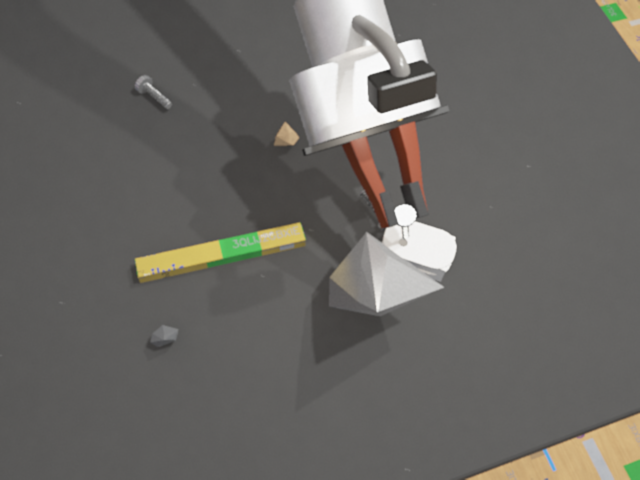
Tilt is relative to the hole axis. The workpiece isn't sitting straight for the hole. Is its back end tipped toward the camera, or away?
Toward

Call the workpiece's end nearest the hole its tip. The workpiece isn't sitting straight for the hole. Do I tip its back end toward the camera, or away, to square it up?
Away

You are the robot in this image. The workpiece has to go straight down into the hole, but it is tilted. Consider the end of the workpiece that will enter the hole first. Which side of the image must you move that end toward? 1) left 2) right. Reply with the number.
1

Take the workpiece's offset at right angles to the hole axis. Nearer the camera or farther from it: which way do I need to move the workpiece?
Nearer the camera.

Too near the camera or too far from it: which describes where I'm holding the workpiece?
Too far from it.
